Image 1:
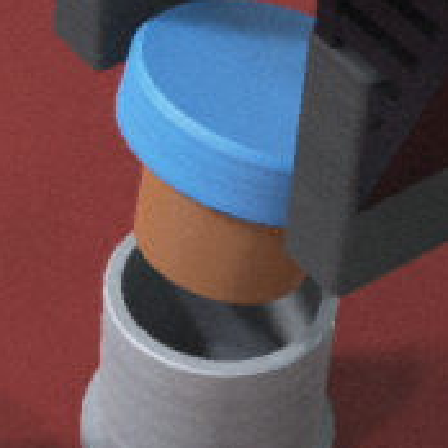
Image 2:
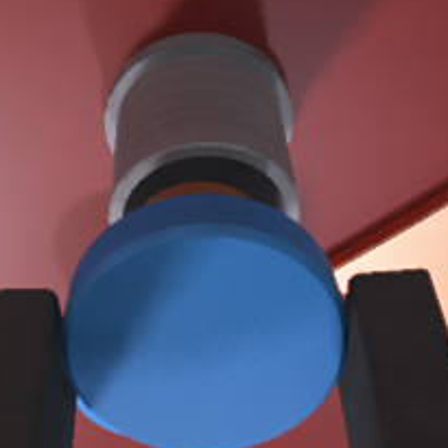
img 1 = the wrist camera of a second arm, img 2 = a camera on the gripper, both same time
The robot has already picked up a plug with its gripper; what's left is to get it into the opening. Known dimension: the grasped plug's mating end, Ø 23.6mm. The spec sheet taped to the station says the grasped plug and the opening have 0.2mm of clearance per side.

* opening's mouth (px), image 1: (221, 286)
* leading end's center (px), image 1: (220, 246)
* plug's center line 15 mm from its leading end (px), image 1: (255, 142)
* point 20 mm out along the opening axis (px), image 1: (233, 162)
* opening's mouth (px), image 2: (205, 221)
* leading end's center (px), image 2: (199, 249)
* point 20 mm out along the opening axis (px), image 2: (211, 327)
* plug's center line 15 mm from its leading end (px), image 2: (203, 311)
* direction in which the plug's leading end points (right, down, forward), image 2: [-0.01, -0.41, 0.91]
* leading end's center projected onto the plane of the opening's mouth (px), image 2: (198, 221)
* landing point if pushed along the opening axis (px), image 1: (217, 281)
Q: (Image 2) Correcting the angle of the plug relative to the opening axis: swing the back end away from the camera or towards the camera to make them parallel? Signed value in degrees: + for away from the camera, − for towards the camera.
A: 13.9
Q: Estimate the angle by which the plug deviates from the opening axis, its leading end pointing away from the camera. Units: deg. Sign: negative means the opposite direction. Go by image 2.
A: 13.9
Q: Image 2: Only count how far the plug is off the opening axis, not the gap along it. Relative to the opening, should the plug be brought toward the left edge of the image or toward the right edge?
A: It should be brought toward the right edge.
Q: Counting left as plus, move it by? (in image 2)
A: -0.9 mm
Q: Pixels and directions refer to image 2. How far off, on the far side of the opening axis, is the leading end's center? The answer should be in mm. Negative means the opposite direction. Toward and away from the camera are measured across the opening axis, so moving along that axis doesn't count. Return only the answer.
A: -0.1
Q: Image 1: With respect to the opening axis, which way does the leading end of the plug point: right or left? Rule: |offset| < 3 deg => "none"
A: left
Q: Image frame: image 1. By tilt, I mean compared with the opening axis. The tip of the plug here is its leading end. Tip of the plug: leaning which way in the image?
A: Left
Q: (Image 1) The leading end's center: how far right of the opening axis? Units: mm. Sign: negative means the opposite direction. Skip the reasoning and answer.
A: -0.5
